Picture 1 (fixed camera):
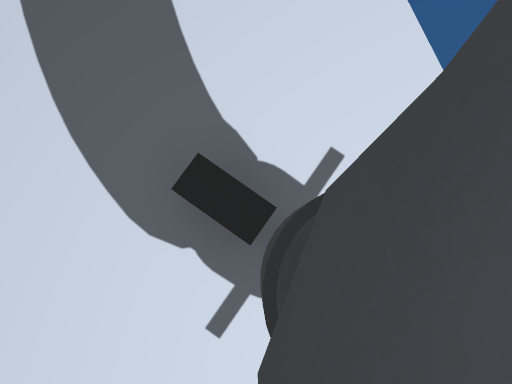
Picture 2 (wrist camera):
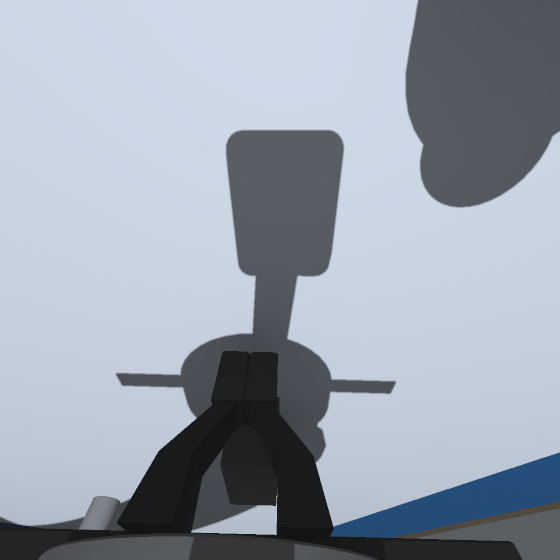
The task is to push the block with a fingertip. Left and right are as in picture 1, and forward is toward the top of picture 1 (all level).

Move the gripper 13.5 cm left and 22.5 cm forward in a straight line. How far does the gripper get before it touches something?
About 3.6 cm
